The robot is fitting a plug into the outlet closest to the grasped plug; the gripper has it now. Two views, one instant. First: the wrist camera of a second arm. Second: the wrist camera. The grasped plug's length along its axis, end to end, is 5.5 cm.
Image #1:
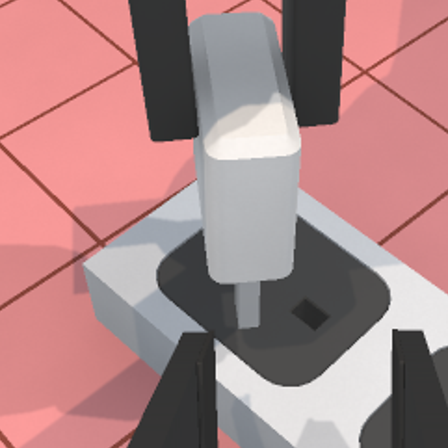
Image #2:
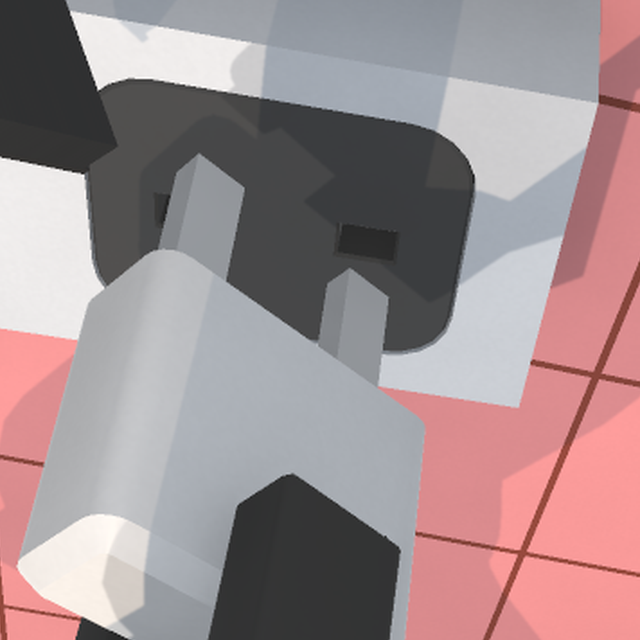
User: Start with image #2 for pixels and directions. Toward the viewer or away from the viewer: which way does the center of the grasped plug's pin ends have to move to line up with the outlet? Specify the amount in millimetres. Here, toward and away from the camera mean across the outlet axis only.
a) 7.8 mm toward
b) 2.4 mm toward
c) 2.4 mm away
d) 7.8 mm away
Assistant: d

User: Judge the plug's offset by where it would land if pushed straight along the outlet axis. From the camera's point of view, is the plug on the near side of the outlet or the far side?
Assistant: The near side.

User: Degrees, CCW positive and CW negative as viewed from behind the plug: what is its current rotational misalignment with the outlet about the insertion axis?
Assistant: -38°

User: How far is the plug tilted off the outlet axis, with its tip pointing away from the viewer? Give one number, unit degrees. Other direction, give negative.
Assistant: -3

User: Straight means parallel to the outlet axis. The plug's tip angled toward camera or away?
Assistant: toward

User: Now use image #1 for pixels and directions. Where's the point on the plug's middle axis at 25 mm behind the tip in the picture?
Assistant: [241, 192]

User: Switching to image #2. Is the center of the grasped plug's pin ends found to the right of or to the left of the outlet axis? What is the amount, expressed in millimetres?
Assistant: 1.3 mm right

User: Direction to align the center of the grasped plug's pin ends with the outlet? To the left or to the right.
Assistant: left

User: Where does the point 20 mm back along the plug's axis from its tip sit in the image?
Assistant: [264, 367]

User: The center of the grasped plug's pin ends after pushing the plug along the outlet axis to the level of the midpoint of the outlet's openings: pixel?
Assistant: [298, 183]

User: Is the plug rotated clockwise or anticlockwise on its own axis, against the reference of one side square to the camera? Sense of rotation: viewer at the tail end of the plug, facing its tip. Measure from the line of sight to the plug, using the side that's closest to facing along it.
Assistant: clockwise

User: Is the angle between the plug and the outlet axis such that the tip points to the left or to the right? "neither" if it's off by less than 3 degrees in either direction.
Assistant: neither

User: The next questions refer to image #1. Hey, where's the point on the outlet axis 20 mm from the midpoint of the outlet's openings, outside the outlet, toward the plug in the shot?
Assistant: [273, 227]

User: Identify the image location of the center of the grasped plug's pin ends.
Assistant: [240, 274]

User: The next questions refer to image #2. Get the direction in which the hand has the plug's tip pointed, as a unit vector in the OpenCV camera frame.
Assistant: [0.05, -0.85, 0.52]

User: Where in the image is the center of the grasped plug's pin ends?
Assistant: [288, 234]

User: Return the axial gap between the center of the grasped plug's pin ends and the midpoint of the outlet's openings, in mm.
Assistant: 9.0

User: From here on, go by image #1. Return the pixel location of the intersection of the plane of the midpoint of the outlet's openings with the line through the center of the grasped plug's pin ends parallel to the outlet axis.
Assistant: [241, 299]

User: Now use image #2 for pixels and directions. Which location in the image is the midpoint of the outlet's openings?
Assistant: [277, 229]

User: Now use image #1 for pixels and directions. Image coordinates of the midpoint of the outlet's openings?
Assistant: [273, 284]
